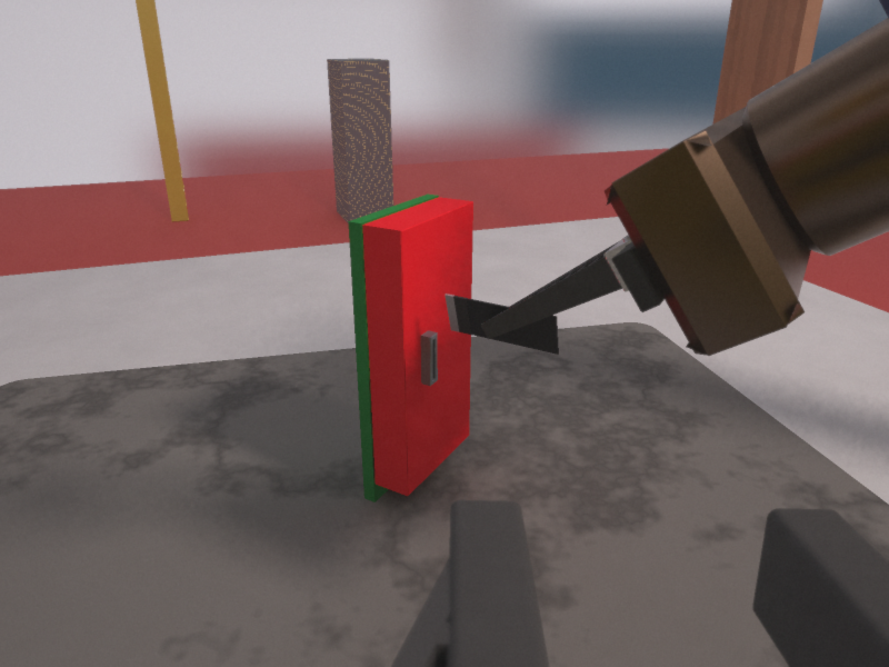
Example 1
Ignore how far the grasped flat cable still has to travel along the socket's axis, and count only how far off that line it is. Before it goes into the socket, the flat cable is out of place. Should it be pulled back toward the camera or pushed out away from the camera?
Pushed out

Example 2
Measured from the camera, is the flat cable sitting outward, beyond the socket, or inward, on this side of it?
Inward

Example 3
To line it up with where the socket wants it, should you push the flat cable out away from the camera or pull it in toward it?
Push out

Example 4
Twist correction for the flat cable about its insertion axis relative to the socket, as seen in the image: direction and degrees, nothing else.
clockwise 16°

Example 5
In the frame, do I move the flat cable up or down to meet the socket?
down

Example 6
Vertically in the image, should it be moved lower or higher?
Lower

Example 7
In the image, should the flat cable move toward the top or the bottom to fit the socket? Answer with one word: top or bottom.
bottom

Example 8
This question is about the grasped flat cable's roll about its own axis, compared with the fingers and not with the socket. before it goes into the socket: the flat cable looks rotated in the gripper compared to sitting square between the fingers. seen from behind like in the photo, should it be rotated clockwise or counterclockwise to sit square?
clockwise
